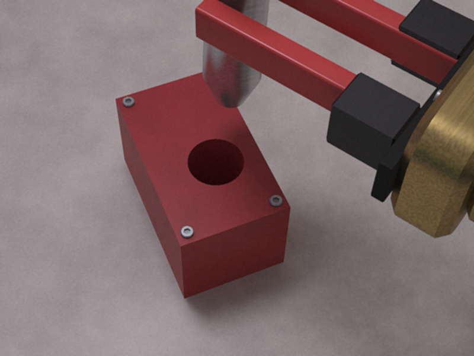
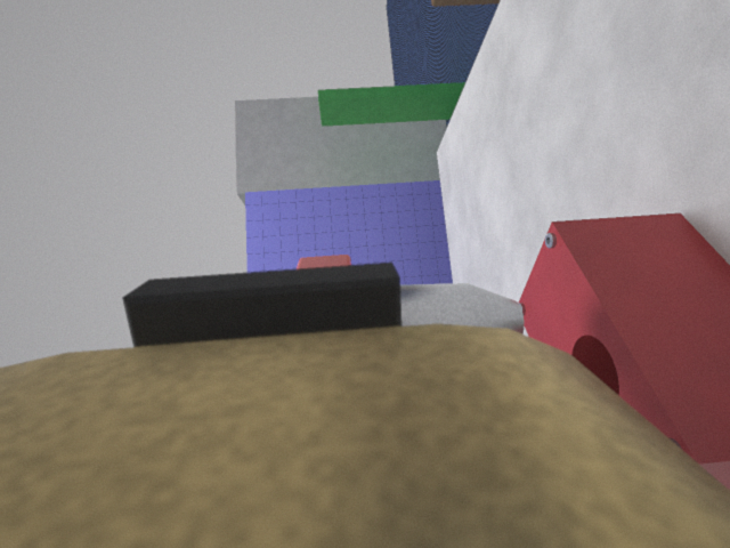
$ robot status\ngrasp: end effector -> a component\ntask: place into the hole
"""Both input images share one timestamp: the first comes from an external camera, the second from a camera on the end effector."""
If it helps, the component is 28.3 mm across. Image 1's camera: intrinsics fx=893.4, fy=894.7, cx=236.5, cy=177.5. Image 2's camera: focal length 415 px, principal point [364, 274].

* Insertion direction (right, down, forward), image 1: [-0.02, 0.56, 0.83]
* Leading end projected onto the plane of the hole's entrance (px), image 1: [229, 129]
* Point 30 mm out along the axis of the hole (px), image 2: [511, 381]
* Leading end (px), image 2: [514, 321]

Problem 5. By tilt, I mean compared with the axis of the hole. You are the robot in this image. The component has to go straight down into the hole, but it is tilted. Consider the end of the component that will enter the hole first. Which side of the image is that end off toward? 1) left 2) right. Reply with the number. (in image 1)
1

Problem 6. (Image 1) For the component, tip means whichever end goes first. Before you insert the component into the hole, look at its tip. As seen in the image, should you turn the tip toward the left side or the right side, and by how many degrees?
The right side, 2 degrees
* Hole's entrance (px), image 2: [593, 374]

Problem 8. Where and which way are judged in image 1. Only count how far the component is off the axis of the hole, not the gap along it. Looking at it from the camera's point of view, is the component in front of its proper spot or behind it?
behind

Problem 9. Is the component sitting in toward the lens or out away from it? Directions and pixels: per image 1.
out
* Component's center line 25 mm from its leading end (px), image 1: [232, 60]
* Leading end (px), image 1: [230, 96]
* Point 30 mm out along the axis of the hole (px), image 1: [215, 125]

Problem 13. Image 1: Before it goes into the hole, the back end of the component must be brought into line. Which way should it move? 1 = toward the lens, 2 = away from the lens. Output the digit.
1

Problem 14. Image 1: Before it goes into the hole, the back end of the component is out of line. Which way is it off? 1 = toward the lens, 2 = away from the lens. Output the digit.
2
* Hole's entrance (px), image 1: [215, 161]
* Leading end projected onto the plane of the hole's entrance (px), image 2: [588, 315]
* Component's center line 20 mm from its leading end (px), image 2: [459, 323]

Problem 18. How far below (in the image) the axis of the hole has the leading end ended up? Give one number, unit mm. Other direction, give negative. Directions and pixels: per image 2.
-21

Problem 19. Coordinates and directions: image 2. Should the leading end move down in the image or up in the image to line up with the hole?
Down
